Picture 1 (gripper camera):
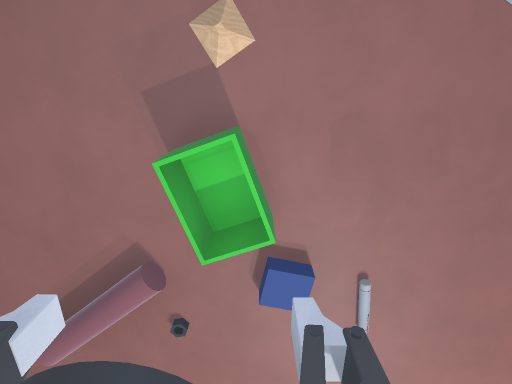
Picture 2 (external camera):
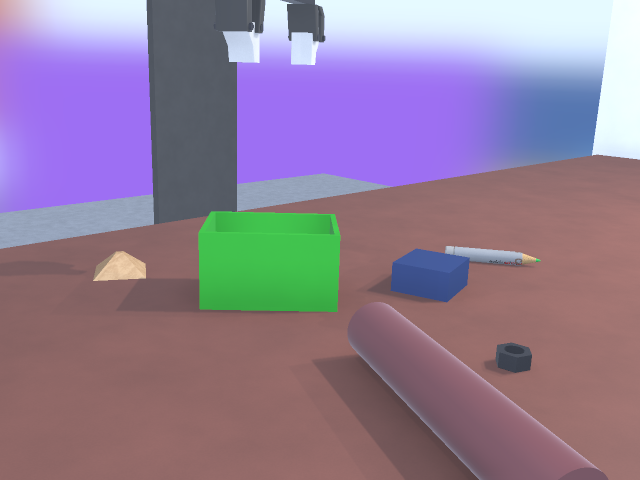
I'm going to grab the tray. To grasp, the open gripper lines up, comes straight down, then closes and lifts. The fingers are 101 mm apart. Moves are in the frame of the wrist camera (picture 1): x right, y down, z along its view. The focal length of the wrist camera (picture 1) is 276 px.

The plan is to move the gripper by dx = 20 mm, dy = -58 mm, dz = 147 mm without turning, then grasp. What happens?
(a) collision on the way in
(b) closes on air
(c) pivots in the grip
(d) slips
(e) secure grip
a
